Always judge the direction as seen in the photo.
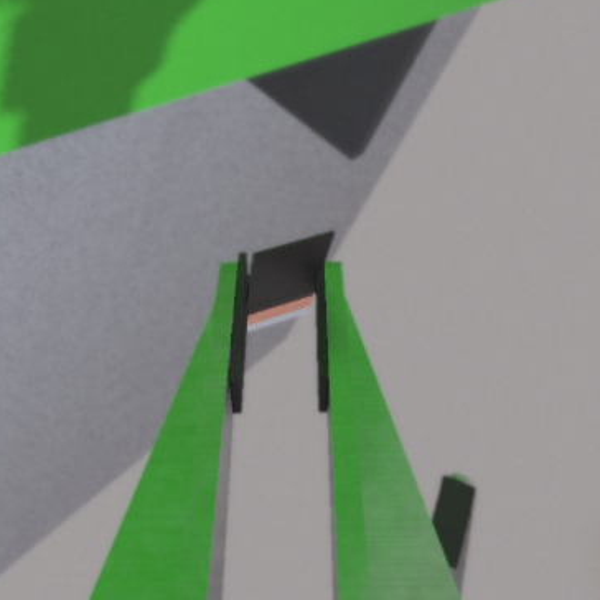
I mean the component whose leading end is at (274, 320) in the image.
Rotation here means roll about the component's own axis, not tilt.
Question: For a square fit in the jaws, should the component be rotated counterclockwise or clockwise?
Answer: Clockwise

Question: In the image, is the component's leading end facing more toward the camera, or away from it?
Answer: Away
